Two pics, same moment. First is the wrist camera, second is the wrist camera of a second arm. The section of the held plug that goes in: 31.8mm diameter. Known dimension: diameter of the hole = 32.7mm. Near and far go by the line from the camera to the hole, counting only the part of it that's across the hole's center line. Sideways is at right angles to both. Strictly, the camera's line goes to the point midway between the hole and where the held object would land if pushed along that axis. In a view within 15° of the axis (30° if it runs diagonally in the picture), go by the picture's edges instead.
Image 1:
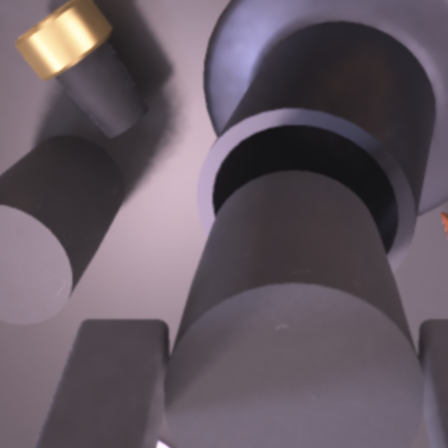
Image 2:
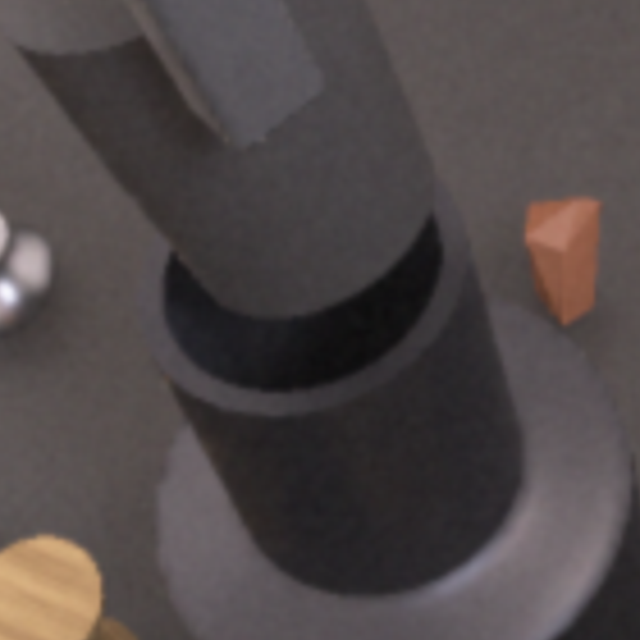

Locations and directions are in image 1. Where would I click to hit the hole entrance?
[303, 210]

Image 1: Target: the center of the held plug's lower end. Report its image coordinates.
[294, 249]

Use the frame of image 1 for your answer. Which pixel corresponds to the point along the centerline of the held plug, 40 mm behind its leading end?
[294, 391]

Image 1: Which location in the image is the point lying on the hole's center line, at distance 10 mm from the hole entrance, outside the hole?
[291, 241]

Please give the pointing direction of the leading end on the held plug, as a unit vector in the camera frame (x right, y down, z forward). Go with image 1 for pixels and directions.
[0.00, -0.31, 0.95]

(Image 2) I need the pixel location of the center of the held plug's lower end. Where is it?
[315, 216]

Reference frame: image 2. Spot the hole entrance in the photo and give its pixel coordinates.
[300, 269]

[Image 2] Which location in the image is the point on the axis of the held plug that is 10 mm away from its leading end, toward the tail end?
[277, 153]

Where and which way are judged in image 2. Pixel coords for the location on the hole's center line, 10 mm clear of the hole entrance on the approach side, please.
[278, 214]

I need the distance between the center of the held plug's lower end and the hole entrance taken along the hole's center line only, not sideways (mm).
6.7 mm

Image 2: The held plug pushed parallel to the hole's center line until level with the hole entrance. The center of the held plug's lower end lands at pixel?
[328, 252]

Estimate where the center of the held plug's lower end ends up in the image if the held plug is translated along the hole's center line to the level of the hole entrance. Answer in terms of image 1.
[301, 228]

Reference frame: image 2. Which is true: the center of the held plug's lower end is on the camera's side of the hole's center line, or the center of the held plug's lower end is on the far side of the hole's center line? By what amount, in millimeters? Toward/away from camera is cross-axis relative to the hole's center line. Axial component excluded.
far side, 0.7 mm

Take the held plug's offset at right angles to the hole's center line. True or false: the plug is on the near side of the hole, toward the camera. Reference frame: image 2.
False

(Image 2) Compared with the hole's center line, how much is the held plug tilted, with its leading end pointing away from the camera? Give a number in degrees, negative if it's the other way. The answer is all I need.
-10

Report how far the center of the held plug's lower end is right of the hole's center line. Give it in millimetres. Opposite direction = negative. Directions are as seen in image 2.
3.6

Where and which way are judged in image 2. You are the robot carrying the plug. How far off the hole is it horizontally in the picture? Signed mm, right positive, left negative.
+3.6 mm
